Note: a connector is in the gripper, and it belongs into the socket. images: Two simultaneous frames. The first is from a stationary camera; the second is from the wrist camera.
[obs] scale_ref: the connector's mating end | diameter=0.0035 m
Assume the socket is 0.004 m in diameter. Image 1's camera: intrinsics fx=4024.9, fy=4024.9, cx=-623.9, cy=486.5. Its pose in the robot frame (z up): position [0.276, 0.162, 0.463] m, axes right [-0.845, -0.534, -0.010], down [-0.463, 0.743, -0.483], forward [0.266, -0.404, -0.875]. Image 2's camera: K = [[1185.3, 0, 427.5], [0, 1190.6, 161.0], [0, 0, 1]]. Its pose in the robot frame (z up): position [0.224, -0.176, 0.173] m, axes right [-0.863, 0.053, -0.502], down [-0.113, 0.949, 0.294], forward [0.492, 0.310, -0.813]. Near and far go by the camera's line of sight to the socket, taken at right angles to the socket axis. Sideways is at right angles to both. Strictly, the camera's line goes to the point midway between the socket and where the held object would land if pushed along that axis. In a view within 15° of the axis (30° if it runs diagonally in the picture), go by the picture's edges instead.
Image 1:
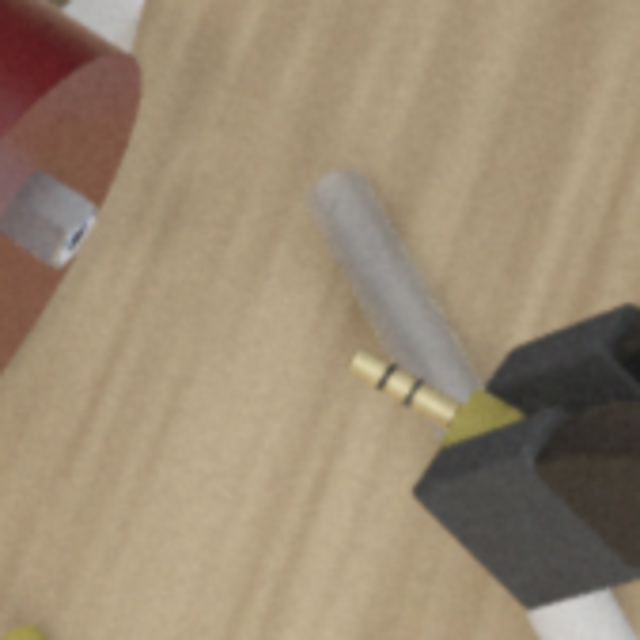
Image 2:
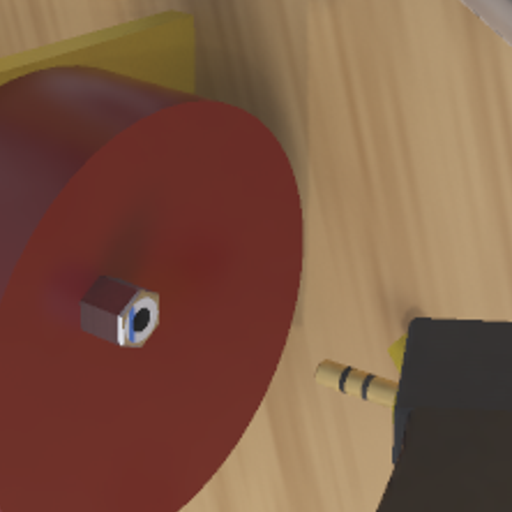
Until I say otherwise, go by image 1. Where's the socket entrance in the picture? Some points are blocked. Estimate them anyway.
(76, 238)
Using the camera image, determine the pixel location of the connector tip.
(352, 357)
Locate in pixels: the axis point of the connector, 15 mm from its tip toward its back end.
(465, 423)
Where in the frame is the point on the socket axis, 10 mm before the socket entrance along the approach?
(146, 283)
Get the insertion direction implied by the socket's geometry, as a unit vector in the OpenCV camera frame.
[-0.77, -0.56, 0.32]
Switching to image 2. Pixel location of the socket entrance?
(141, 320)
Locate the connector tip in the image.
(320, 370)
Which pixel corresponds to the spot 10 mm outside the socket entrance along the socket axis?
(192, 340)
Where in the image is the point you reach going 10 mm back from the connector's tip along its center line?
(382, 391)
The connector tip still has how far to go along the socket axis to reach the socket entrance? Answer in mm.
34.9 mm
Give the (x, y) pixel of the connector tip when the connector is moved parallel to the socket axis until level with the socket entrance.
(127, 295)
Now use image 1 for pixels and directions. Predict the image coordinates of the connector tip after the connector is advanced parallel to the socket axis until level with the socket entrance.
(106, 196)
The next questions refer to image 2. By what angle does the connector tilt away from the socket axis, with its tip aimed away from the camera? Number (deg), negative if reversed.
2
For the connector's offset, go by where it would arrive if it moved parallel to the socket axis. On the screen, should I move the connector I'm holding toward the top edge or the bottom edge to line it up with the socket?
bottom
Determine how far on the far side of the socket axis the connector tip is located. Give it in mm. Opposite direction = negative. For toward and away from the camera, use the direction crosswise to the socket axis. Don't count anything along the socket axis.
-5.4
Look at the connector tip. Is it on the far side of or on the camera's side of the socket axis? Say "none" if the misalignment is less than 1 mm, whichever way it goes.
camera's side
